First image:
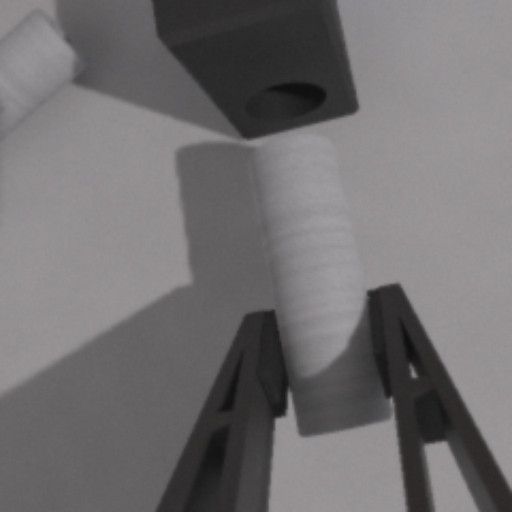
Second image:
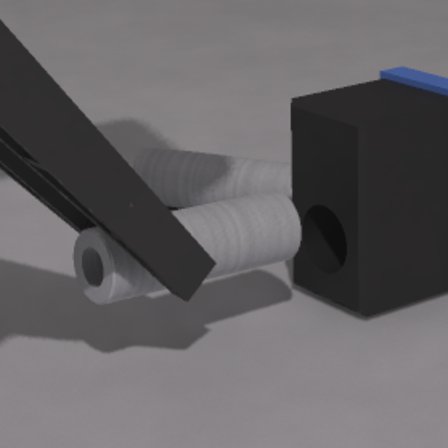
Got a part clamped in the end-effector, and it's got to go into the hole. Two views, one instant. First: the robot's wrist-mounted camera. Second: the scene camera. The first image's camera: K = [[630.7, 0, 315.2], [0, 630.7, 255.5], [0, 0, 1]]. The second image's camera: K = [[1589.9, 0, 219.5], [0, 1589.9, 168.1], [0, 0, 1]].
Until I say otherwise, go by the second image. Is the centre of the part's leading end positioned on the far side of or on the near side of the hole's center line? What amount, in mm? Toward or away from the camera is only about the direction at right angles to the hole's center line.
near side, 3 mm
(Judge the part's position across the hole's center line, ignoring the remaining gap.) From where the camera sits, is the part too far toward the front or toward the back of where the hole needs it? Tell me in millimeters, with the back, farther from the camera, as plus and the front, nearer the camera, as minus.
-3 mm
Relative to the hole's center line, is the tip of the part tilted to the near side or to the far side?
far side
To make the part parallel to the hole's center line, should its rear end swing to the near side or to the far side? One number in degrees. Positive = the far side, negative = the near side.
2
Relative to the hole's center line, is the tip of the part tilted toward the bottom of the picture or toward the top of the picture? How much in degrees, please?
down, 2 deg
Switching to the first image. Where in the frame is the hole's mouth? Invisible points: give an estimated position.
x=286, y=102
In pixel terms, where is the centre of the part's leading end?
x=290, y=154
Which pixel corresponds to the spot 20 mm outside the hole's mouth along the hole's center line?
x=303, y=190
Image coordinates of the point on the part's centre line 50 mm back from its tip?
x=342, y=407
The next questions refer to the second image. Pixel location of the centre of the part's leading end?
x=278, y=225
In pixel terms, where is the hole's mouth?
x=324, y=239
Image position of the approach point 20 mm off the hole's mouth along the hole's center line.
x=260, y=257
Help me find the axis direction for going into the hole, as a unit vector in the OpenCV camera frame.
[0.81, -0.19, 0.55]
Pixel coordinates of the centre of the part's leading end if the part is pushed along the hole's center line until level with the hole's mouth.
x=323, y=213
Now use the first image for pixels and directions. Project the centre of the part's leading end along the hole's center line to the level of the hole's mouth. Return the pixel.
x=278, y=89
